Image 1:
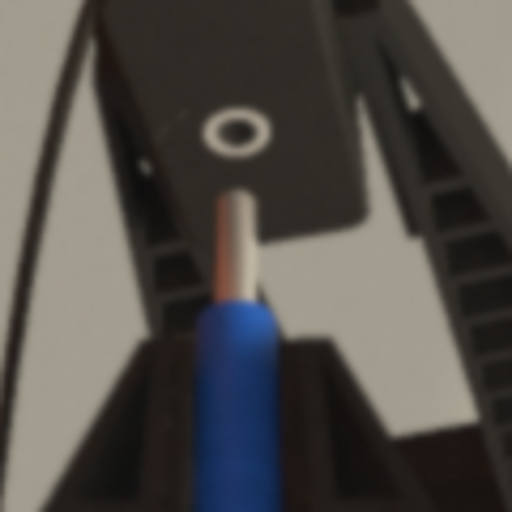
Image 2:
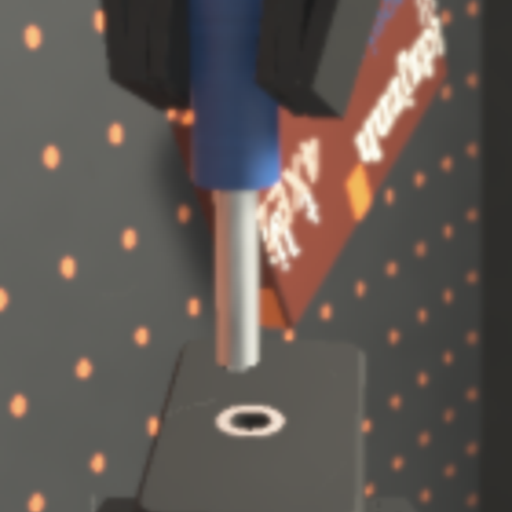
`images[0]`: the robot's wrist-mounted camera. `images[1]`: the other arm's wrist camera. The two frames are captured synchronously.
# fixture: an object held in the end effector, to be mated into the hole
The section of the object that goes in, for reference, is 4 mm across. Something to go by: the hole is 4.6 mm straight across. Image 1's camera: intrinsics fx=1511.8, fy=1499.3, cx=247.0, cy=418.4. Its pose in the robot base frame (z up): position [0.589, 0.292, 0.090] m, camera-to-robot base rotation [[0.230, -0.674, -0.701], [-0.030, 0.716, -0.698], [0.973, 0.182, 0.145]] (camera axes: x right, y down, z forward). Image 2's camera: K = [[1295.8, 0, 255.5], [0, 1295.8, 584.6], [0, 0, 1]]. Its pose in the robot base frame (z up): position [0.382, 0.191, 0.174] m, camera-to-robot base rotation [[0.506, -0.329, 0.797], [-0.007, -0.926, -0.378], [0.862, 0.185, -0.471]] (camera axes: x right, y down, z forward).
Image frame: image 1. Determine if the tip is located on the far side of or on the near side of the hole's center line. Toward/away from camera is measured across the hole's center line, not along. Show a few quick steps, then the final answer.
Image 1: tip at [235, 200], hole at [237, 132]
Image 2: tip at [237, 366], hole at [250, 421]
Let g be the gap along the axis, d the offset away from image 1's camera, and s the offset to the right in image 1
s ≈ -0.5 mm
In image 1 it looks 7.2 mm out along the axis: 0.72 g + 0.69 d = 7.2
In image 2 it looks 5.4 mm out along the axis: 0.89 g - 0.43 d - 0.12 s = 5.4
Solving: g = 7.3 mm, d = 2.8 mm
Answer: Far side

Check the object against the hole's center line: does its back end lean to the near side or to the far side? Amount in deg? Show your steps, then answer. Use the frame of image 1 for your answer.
If it were straight, the object would be seen about 49° from end-on
It's seen about 44° from end-on
Its back end leans 49 - 44 = 5° to the near side, so its tip points to the far side
Answer: Near side, 5°
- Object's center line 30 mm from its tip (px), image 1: [236, 421]
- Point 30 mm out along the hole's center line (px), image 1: [247, 357]
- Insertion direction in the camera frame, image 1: [-0.04, -0.84, 0.55]
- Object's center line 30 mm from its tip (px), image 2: [234, 42]
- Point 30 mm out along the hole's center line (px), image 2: [248, 126]
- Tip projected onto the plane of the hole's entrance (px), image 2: [238, 432]
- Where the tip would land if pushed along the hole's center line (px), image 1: [233, 150]
